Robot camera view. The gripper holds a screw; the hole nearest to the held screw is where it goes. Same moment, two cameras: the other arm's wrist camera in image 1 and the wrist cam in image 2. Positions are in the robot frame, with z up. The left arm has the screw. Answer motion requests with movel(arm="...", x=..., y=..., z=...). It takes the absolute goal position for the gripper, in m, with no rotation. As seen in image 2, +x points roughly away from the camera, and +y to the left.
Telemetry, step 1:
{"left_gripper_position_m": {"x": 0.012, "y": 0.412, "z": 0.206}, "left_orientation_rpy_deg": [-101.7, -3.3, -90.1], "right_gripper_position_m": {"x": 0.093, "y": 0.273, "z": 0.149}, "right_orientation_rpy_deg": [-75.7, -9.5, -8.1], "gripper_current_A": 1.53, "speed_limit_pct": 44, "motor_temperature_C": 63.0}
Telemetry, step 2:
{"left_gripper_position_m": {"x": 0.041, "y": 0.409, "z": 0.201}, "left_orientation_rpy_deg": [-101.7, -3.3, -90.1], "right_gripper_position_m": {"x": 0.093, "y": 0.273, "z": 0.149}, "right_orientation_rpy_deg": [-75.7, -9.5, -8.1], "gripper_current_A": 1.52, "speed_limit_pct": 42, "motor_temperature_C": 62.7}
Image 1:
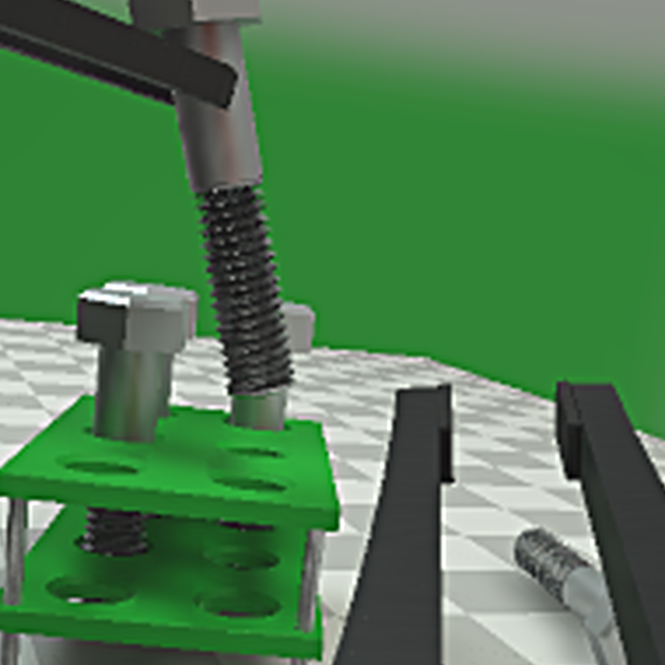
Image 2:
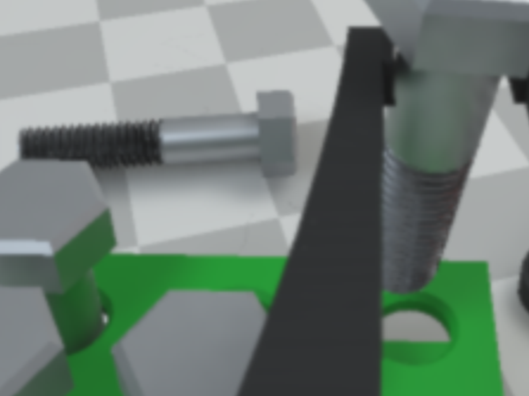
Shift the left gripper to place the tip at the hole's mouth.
movel(arm="left", x=0.041, y=0.405, z=0.176)
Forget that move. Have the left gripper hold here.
movel(arm="left", x=0.041, y=0.409, z=0.201)
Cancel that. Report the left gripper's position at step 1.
{"x": 0.012, "y": 0.412, "z": 0.206}
